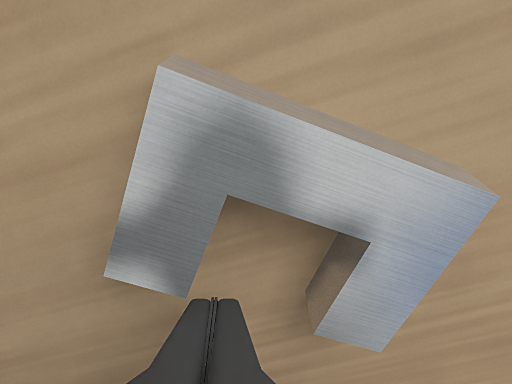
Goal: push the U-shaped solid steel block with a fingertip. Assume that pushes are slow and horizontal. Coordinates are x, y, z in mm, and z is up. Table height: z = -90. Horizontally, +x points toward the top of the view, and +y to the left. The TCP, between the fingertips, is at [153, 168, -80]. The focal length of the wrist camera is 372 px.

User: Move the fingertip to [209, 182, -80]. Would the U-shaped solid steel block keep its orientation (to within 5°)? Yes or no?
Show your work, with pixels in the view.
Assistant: The push goes from [215, 317] to [141, 137].
In the view, it goes mostly up.
The center of mass is at [295, 206].
The push's line passes left of the center of mass.
Pushing up, left of the center of mass, turns it clockwise.
Answer: No

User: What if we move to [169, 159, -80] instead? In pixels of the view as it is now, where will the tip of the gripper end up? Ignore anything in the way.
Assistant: [246, 274]

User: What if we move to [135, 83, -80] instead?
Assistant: [480, 355]
